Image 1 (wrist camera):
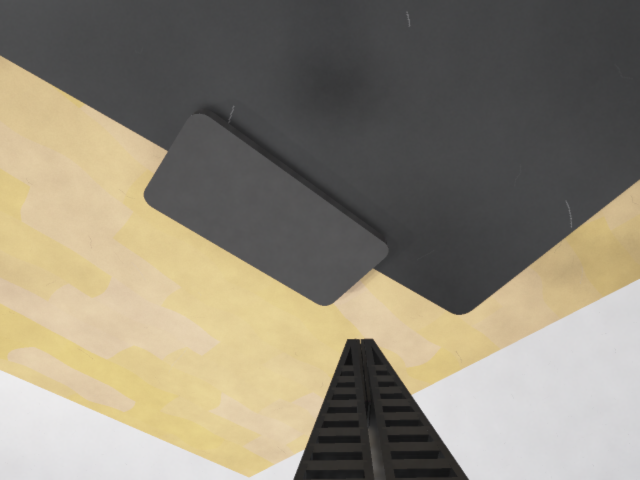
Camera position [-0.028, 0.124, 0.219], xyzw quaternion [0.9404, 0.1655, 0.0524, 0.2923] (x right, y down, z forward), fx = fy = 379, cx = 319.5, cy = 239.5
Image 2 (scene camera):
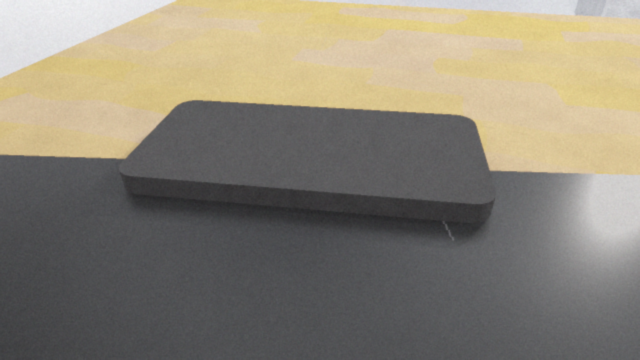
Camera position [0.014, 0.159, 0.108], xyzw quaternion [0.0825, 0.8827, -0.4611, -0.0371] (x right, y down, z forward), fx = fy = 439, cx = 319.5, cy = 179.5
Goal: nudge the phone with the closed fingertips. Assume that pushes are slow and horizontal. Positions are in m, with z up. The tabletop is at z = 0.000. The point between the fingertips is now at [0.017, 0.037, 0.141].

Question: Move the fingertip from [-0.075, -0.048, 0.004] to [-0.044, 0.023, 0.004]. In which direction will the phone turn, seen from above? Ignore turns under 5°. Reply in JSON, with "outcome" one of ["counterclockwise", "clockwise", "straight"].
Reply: {"outcome": "clockwise"}
